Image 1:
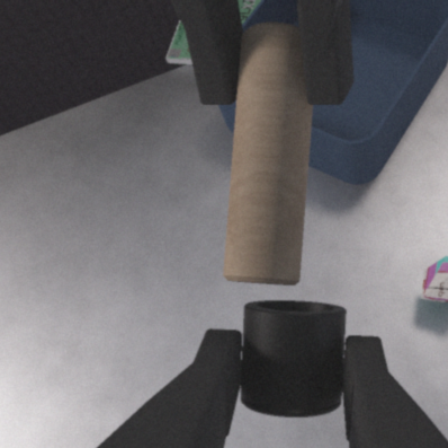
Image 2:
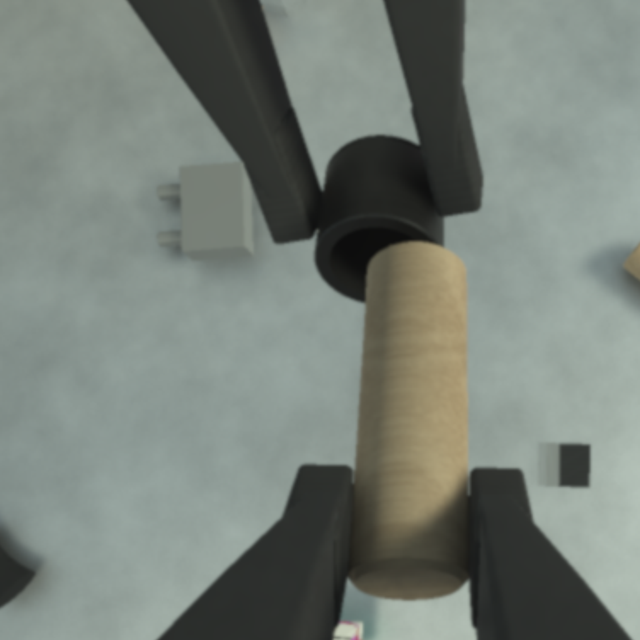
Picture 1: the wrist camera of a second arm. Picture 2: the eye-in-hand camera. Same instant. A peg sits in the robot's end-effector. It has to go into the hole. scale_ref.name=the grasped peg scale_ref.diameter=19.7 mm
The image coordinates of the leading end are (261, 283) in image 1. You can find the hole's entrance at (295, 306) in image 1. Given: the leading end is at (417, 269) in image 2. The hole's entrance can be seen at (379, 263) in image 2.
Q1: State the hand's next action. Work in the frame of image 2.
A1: Tilt the peg's back end 6.4° nearer to the camera, pivoting on its leading end. Move the peg 7.8 mm to the left and 5.2 mm further from the camera. Then push it straight in.
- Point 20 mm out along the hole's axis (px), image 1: (299, 229)
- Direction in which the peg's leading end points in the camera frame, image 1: [-0.07, 1.00, -0.04]
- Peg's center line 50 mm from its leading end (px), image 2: (410, 503)
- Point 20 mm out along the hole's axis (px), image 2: (373, 337)
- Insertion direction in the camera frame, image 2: [-0.02, -0.79, 0.61]
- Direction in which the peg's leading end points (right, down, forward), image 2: [-0.01, -0.86, 0.52]
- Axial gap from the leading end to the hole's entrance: 5.9 mm
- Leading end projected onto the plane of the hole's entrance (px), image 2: (418, 248)
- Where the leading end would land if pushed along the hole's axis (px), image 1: (260, 305)
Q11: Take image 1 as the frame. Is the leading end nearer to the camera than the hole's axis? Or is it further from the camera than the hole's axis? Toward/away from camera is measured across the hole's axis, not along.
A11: Nearer
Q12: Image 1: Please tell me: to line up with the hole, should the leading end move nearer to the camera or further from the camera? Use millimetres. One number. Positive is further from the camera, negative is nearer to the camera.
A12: 2.1
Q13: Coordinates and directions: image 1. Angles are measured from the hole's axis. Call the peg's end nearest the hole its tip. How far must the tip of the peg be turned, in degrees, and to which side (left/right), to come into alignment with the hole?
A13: 1.7 degrees, right
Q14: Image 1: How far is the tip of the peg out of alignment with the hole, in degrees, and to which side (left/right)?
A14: 1.7 degrees, left
